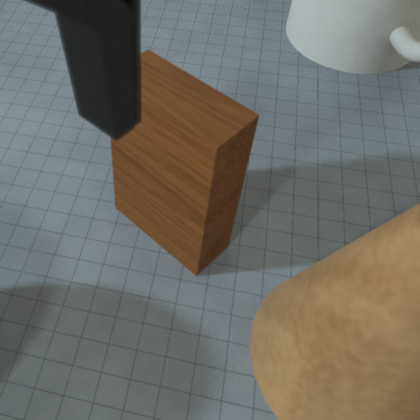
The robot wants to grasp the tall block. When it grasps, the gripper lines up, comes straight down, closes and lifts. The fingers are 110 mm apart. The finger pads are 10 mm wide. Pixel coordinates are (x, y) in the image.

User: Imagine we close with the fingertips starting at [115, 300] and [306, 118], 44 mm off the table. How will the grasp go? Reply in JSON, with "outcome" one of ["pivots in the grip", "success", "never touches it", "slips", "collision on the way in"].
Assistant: {"outcome": "success"}
